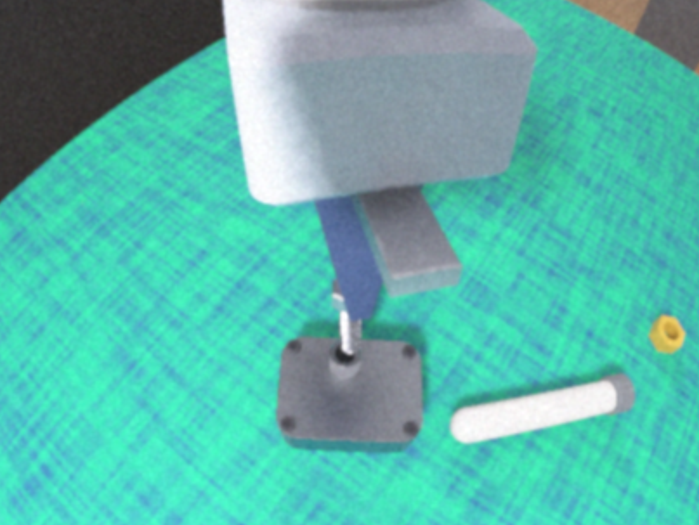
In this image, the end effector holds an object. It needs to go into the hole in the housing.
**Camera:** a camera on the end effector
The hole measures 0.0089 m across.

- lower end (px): (350, 345)
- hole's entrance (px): (345, 353)
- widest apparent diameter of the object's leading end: 19 px
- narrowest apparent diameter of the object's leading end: 16 px
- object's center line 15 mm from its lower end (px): (350, 323)
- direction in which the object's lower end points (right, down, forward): [-0.02, 0.58, 0.82]
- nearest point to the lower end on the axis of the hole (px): (345, 351)
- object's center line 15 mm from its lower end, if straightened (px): (352, 328)
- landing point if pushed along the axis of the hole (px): (350, 346)

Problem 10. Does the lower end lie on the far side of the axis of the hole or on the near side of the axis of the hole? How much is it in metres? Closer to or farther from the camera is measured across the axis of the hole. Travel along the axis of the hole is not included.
far side, 0.0030 m

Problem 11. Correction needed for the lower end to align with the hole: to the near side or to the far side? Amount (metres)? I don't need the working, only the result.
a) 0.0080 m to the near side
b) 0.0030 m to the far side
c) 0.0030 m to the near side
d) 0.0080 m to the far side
c

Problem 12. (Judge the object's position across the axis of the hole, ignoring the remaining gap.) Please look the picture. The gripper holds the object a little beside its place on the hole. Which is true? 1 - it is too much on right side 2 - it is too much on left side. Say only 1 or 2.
1
